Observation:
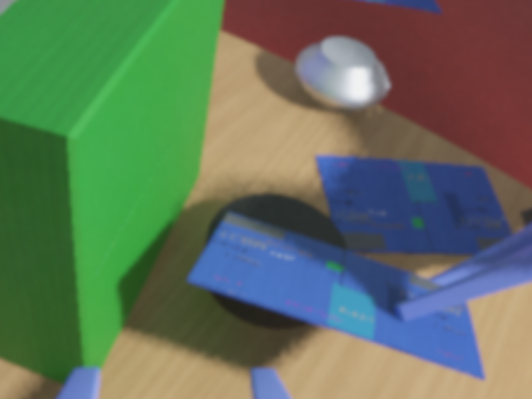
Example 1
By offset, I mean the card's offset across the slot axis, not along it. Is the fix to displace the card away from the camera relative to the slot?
No
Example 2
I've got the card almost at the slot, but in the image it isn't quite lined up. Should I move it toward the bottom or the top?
top
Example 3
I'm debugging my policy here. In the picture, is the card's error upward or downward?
Downward
